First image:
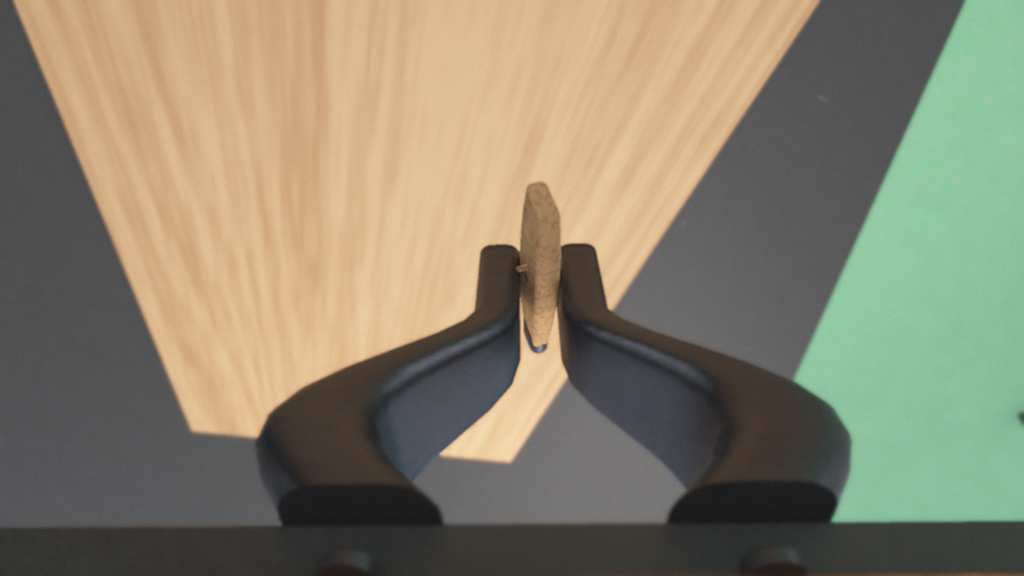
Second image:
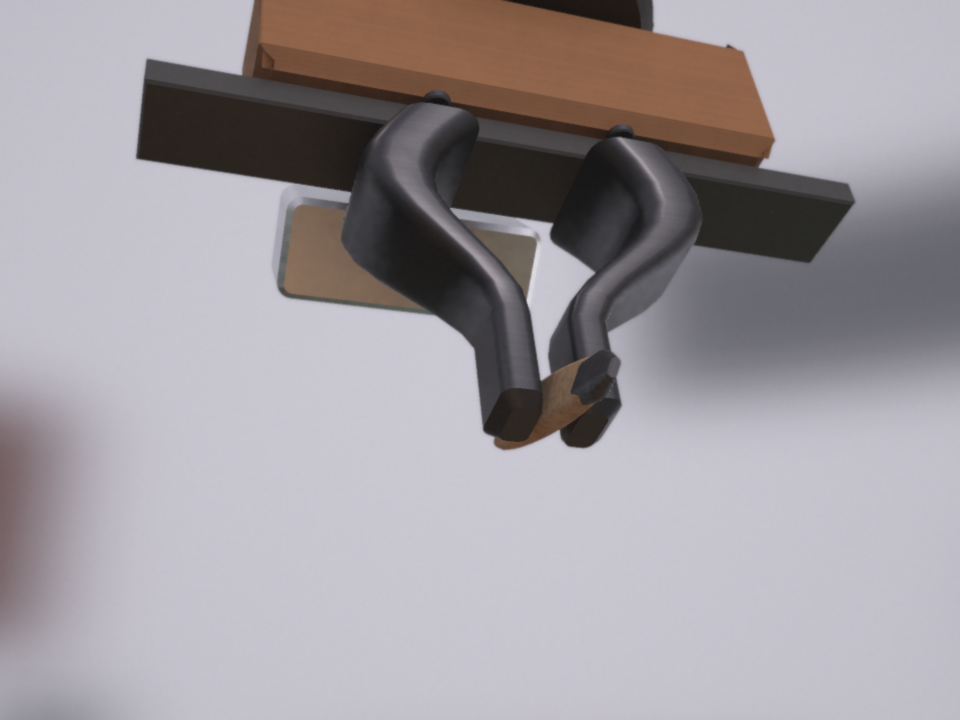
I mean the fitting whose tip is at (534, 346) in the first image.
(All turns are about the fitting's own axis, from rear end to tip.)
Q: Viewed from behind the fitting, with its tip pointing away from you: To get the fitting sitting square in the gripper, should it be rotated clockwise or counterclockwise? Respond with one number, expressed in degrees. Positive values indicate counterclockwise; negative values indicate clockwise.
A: -18
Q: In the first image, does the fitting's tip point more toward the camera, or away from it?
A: Away
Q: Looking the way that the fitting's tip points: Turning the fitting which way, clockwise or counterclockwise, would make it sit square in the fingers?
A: Clockwise
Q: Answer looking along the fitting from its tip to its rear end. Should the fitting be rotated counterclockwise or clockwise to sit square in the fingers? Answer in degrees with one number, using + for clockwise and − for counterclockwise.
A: -18
